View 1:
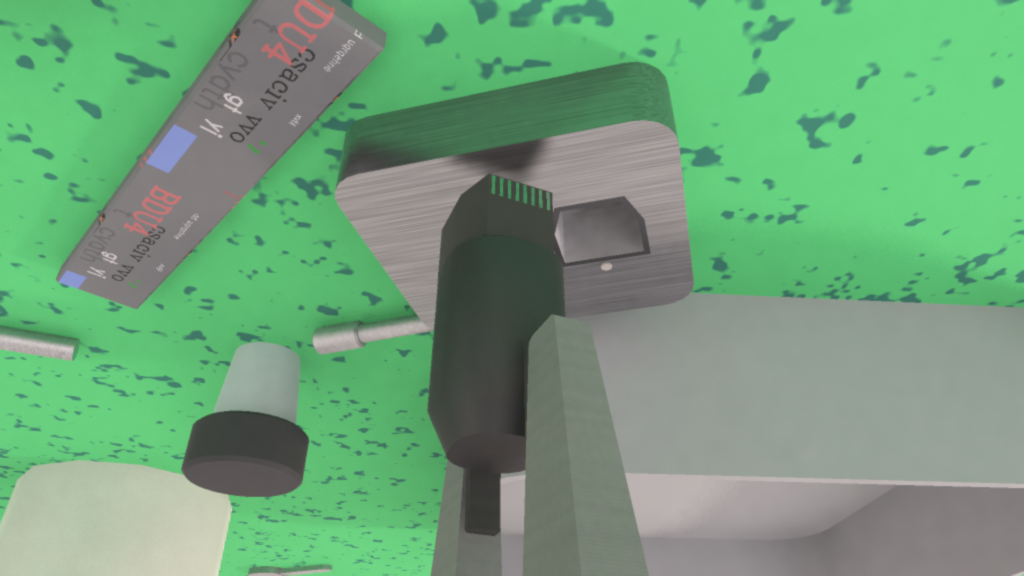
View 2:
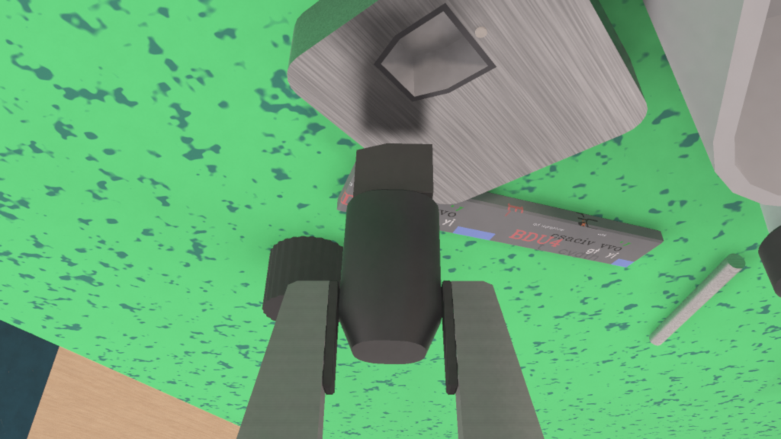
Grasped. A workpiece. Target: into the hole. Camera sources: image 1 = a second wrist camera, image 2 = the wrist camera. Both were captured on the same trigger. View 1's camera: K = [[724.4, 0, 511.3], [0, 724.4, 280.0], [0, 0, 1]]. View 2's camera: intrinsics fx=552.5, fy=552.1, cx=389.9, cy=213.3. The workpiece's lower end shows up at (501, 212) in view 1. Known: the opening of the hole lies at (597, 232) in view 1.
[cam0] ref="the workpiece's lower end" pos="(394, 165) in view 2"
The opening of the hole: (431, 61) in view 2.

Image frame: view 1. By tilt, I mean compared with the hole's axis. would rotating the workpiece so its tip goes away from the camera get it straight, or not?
no
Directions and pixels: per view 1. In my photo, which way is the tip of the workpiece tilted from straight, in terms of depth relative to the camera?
Away from the camera
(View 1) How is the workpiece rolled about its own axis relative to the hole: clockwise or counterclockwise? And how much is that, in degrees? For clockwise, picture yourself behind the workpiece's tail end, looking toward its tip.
clockwise, 38°
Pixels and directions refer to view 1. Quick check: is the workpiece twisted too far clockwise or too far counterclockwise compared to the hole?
clockwise
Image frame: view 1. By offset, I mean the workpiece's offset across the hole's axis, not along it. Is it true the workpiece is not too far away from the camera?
Yes
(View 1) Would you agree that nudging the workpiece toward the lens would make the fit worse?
Yes
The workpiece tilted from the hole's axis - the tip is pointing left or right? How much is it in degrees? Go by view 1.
0°
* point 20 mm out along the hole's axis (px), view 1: (605, 331)
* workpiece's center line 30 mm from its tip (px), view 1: (498, 386)
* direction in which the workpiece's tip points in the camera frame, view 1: [0.01, -0.81, 0.59]
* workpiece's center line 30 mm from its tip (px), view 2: (390, 301)
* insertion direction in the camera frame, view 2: [0.00, -0.83, 0.56]
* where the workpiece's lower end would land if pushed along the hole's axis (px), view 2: (393, 139)
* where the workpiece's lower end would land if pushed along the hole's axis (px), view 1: (502, 177)
